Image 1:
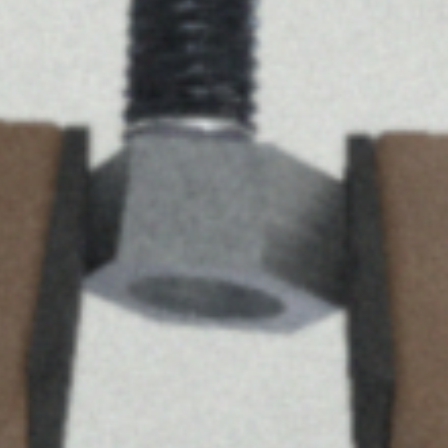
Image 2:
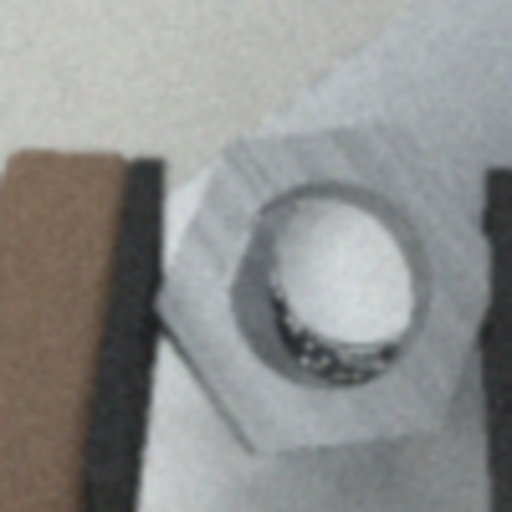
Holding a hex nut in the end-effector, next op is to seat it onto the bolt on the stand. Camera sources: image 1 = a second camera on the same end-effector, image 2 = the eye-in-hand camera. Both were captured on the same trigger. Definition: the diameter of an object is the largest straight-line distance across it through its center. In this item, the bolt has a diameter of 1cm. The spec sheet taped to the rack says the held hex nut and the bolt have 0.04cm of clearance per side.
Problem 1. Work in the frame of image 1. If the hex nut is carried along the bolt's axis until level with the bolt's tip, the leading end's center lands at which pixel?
[223, 137]
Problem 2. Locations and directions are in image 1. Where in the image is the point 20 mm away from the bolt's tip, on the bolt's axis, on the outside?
[177, 442]
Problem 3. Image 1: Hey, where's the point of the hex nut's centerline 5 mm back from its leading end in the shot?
[213, 247]
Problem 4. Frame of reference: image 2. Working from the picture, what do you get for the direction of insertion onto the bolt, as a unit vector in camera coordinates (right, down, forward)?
[-0.02, 0.31, 0.95]
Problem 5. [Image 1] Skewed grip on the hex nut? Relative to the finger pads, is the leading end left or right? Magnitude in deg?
Right, 6 degrees
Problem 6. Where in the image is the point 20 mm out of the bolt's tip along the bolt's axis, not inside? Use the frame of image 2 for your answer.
[365, 222]
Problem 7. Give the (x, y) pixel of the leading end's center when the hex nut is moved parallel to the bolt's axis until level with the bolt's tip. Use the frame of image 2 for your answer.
[315, 300]
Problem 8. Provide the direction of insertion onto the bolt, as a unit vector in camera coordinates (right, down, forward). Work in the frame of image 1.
[0.02, -0.87, 0.49]
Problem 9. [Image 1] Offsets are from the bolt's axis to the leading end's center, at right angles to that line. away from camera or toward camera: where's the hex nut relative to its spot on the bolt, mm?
toward camera, 2.3 mm
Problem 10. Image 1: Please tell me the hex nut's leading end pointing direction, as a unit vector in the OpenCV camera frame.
[0.12, -0.86, 0.49]
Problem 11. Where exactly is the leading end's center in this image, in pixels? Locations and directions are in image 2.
[315, 296]
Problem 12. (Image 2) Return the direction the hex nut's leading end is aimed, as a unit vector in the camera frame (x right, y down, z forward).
[-0.12, 0.31, 0.94]
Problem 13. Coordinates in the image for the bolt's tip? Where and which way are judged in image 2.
[359, 260]
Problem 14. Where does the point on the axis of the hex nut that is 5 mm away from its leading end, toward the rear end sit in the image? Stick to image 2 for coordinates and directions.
[324, 289]
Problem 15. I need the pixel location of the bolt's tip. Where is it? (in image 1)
[188, 146]
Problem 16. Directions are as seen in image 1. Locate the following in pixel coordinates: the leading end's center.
[222, 175]
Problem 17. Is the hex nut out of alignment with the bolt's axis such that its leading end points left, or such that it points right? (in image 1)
Right
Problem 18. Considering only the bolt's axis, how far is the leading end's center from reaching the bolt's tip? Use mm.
2.7 mm
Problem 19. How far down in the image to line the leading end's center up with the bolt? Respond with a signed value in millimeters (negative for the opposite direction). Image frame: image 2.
-2.2
